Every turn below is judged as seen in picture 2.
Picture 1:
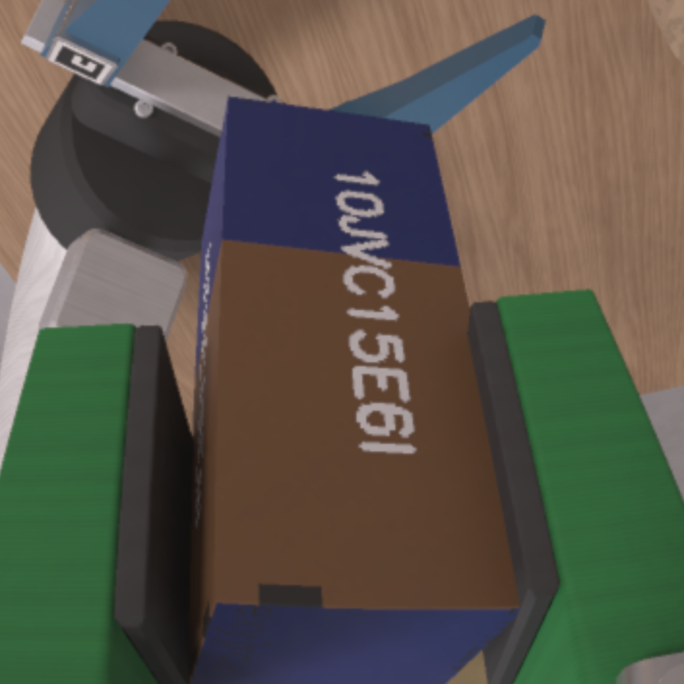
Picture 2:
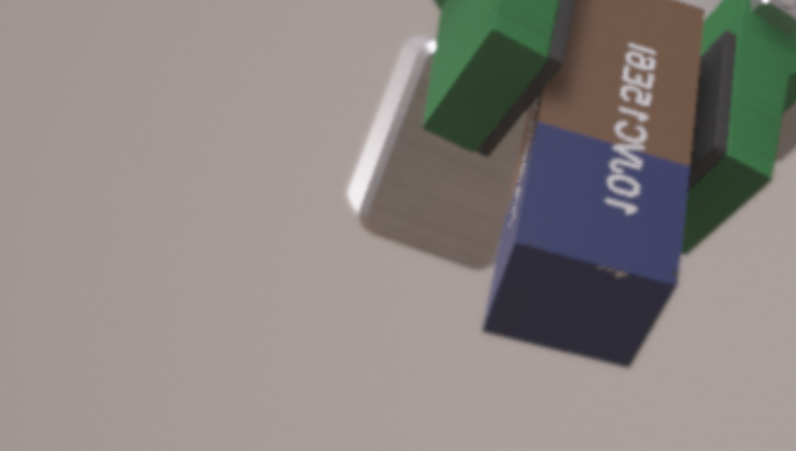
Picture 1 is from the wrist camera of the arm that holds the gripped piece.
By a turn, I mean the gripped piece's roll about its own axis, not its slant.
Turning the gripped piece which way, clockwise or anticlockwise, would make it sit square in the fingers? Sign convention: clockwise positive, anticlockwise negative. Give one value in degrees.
+14.6

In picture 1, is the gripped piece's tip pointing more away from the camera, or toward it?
away
